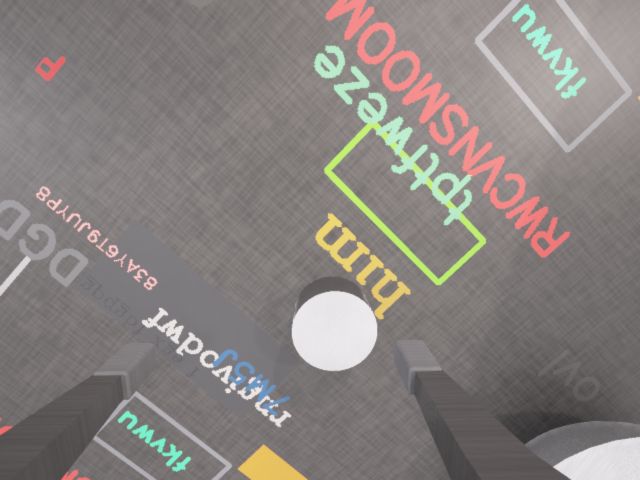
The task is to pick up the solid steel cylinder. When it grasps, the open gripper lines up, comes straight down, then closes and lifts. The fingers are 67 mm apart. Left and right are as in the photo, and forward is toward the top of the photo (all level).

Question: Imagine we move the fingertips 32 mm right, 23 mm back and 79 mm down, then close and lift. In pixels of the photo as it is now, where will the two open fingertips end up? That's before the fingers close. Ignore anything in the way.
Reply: (289, 314) and (415, 313)

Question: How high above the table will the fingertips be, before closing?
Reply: 6 mm

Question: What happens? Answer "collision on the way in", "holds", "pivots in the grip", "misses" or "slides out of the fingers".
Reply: holds

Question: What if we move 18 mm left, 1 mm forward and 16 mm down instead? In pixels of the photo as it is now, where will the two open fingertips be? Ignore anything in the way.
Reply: (123, 327) and (328, 325)

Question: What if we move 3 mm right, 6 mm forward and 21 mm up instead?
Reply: (122, 381) and (429, 376)

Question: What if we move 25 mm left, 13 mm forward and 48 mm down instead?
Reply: (144, 264) and (306, 263)

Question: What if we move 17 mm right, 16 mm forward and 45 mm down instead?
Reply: (247, 258) and (411, 258)

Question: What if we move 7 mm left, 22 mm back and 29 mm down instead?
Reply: (177, 367) and (353, 364)

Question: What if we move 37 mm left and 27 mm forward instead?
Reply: (3, 262) and (260, 261)

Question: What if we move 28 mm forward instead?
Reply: (146, 257) and (398, 256)
